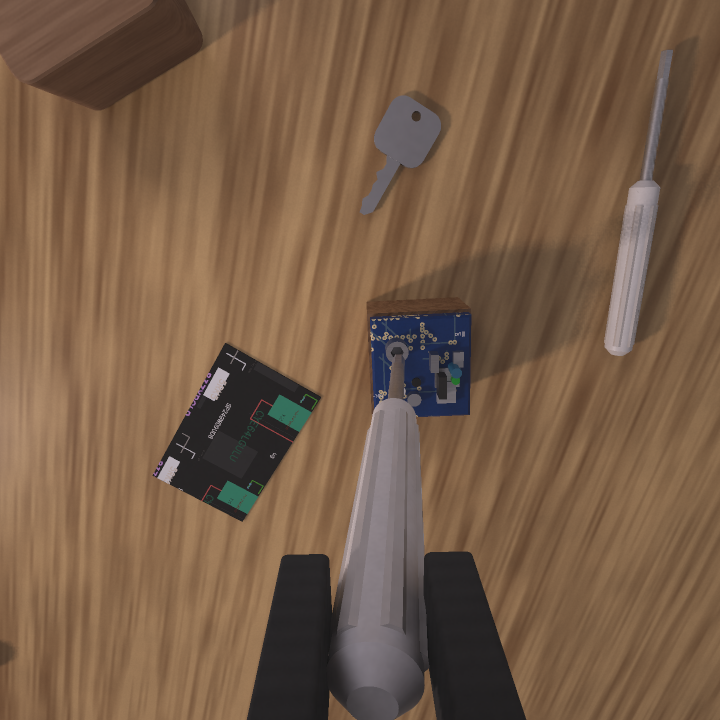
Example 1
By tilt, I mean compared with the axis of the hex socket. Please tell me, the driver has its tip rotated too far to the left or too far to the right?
Too far to the right.
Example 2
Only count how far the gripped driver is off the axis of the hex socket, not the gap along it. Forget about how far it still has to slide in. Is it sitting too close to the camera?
Yes
